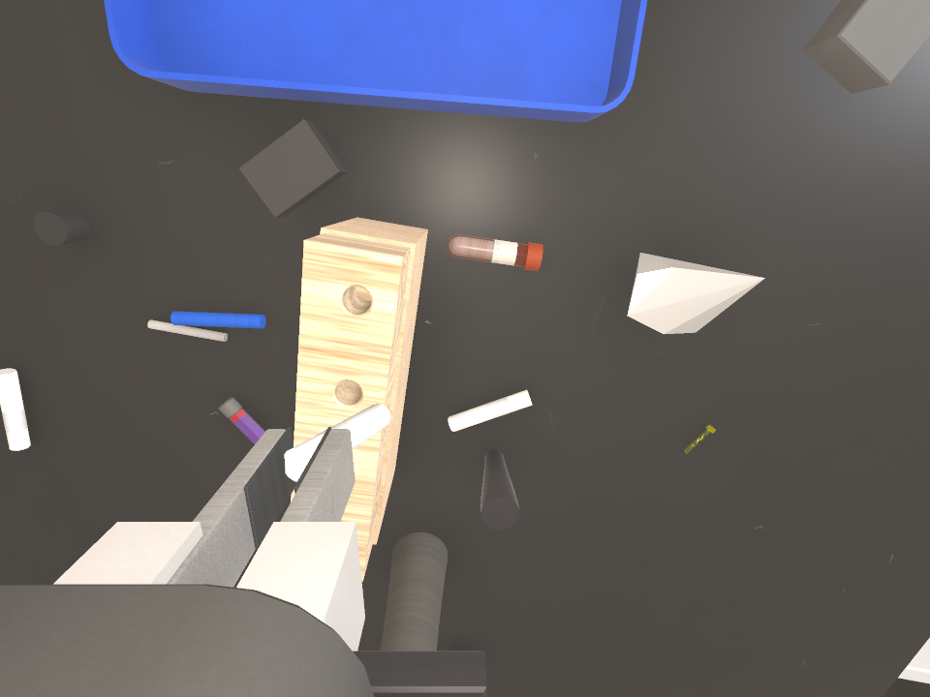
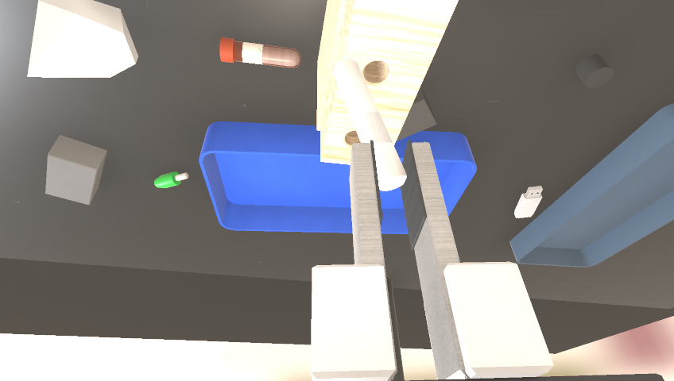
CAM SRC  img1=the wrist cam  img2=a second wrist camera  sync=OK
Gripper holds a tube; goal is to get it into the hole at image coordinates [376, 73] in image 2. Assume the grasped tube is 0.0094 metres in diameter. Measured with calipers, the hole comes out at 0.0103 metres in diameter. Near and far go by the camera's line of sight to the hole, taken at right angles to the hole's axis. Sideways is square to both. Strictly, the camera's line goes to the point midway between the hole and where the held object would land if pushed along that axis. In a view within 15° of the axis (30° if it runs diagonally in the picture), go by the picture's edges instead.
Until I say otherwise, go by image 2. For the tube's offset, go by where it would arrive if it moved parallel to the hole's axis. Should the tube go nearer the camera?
No
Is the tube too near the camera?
Yes
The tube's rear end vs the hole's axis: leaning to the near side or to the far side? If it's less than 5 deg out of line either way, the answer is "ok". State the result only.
Far side
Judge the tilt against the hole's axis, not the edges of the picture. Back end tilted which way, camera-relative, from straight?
Away from the camera.
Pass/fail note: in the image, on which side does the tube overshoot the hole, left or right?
Left
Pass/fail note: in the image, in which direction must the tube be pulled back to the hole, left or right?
Right
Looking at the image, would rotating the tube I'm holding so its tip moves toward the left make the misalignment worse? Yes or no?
Yes
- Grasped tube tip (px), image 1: (380, 415)
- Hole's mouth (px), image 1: (347, 394)
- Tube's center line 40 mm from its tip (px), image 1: (317, 453)
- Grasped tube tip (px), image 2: (345, 67)
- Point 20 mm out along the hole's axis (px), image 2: (381, 107)
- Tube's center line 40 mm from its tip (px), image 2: (383, 158)
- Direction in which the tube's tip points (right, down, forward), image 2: [-0.30, -0.87, 0.41]
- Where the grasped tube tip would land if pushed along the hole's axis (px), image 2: (344, 59)
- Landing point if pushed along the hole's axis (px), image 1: (382, 408)
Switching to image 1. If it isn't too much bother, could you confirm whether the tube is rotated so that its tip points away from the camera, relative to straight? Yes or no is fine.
Yes
